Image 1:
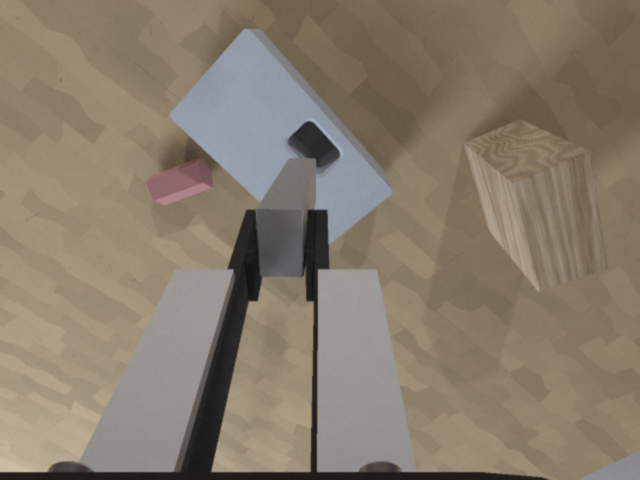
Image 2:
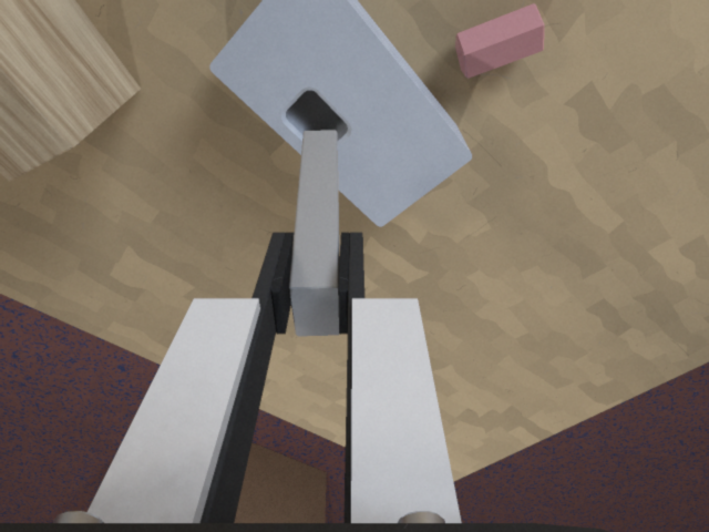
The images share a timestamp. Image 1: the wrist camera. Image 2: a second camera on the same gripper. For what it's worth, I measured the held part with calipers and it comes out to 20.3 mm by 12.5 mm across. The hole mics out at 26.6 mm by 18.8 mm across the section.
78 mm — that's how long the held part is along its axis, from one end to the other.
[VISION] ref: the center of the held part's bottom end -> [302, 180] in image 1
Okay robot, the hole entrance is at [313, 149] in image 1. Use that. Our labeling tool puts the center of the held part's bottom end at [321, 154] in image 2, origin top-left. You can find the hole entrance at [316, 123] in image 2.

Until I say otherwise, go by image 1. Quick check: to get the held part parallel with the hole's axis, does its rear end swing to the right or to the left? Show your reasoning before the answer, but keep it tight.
Tip at [302, 180]
50 mm back along its center line: [290, 213]
If it were straight, that would be at [294, 229]
The difference has a component of 5.3 px to the left
At about 2.96 px/mm, that's 5.3 / 2.96 = 1.8 mm
Its rear end leans asin(1.8 / 50) = 2° that way, so its tip points to the right
Answer: right
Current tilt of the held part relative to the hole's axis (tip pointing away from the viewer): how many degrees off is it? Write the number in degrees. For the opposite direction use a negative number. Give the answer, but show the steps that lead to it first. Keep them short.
Tip at [302, 180]
50 mm back along its center line: [290, 213]
If it were straight, that would be at [294, 229]
The difference has a component of 14.7 px toward the viewer
At about 2.67 px/mm, that's 14.7 / 2.67 = 5.5 mm
Its rear end leans asin(5.5 / 50) = 6° that way, so its tip points away from the viewer
Answer: 6
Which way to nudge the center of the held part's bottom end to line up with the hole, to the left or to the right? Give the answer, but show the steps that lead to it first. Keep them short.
Tip at [302, 180], hole at [313, 149]
Gap along the axis ≈ 40.8 mm
Pushed straight in, it lands at [306, 155]
Its miss has a component of 6.4 px to the left
Scale that way ≈ 1.85 px/mm
Offset = 6.4 / 1.85 = 3.5 mm
Answer: right
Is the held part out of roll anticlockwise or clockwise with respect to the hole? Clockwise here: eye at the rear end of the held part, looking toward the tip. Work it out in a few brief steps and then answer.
Across its tip, its midline runs from [288, 180] to [316, 180]
Matched to the hole, that would run from [292, 189] to [312, 171]
So it's rolled about 43° clockwise
Answer: clockwise
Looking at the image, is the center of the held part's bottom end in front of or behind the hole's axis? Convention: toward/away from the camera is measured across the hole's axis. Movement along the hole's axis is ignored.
behind
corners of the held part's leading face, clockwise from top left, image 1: [288, 157], [316, 158], [316, 202], [289, 202]
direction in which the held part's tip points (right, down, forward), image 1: [0.04, -0.36, 0.93]
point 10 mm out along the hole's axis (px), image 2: [315, 131]
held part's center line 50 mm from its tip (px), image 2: [318, 242]
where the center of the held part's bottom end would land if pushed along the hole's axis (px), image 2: [325, 115]
